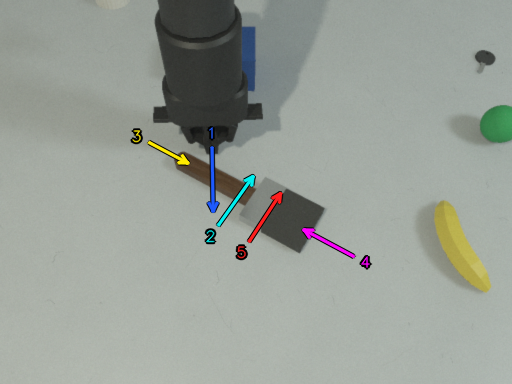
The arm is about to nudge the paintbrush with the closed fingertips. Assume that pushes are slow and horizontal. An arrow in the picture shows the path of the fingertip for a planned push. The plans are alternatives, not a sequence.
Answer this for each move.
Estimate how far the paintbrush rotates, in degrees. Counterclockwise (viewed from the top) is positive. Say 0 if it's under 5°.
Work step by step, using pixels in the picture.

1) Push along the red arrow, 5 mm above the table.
Center of mass: (256, 200)
Path: (249, 241) to (280, 193)
Looking along the push, its line passes 17 mm right of the center of mass.
Pushing on the right turns it counterclockwise.
Answer: 33

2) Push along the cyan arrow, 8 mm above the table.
Center of mass: (256, 200)
Path: (218, 224) to (253, 176)
Looking along the push, its line passes 18 mm left of the center of mass.
Pushing on the left turns it clockwise.
Answer: -30
